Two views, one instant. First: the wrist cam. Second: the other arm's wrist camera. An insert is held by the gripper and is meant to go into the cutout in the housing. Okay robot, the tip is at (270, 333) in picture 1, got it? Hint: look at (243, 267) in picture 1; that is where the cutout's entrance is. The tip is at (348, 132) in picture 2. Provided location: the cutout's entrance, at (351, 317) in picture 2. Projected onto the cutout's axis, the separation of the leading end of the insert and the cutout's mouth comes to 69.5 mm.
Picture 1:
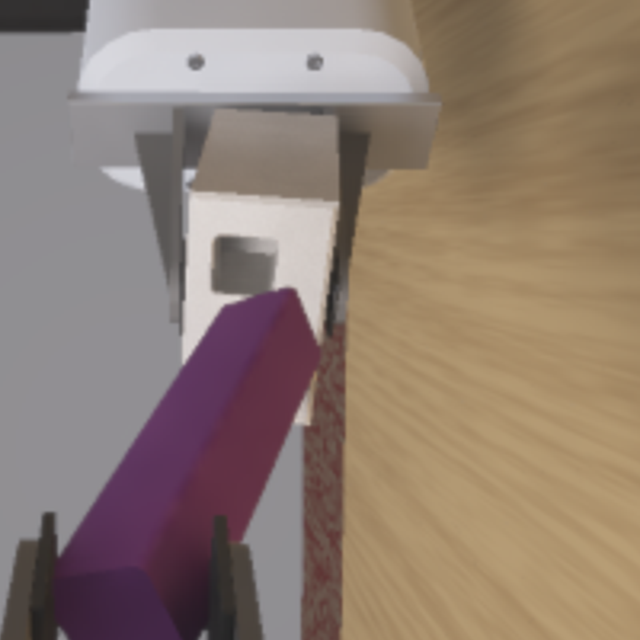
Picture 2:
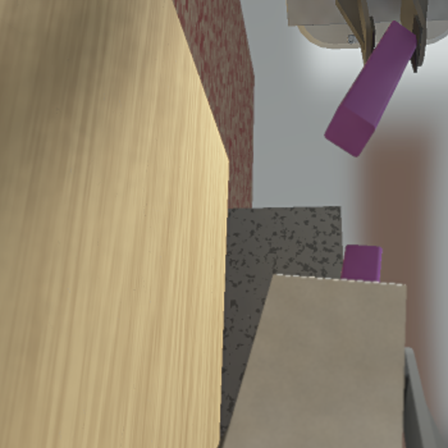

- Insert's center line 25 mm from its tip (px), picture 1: (234, 400)
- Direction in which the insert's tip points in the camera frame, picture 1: [0.32, -0.52, 0.79]
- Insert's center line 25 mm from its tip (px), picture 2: (367, 99)
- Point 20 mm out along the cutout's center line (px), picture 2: (357, 268)
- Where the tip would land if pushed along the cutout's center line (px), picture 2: (321, 272)
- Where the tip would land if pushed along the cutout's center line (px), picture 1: (284, 196)
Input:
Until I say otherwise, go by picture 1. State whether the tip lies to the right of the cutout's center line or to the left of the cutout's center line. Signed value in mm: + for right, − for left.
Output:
7.4
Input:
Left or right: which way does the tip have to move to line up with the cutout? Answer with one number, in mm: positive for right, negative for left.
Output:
-7.4
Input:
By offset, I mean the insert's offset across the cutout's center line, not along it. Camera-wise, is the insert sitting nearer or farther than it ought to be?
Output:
nearer
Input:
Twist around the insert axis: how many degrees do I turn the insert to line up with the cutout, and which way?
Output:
27°, clockwise
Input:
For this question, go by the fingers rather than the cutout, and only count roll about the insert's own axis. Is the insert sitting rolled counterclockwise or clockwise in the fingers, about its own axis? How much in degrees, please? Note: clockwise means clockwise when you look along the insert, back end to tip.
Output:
27° counterclockwise
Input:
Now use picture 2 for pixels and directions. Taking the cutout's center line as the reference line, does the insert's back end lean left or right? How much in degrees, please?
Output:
11° right
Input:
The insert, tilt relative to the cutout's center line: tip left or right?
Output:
Left
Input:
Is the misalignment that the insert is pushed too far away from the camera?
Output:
No
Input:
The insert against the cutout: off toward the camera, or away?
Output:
toward the camera
